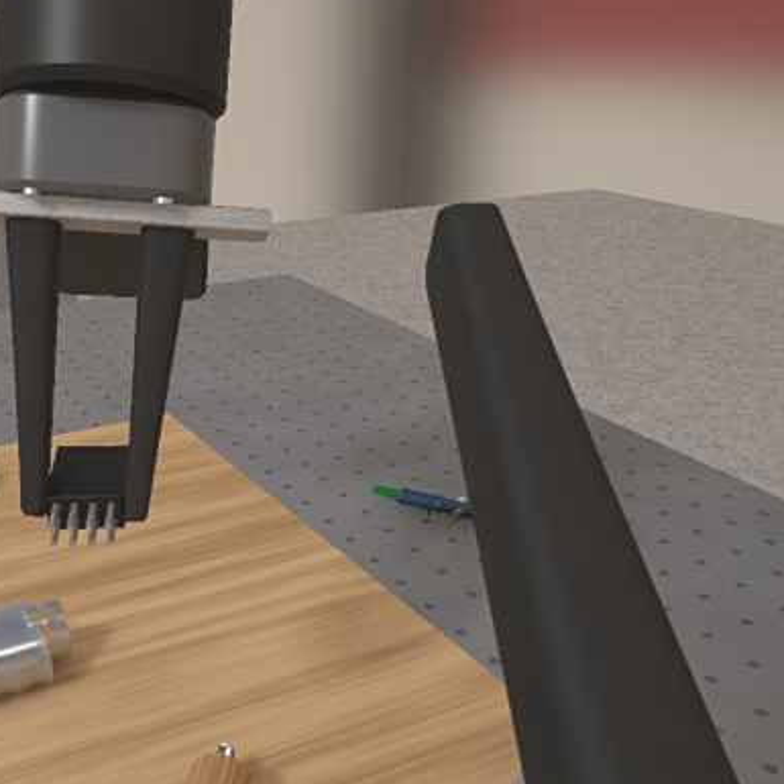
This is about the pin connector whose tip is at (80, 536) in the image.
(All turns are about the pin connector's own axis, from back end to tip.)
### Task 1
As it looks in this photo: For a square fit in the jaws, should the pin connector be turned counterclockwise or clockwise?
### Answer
clockwise

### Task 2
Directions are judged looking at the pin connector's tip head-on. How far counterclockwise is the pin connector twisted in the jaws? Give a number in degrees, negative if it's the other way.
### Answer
5.0

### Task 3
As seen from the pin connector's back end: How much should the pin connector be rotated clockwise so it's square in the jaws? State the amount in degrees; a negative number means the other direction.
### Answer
-5.0

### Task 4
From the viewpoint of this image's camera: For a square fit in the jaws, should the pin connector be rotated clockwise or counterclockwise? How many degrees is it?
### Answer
clockwise, 5.0°
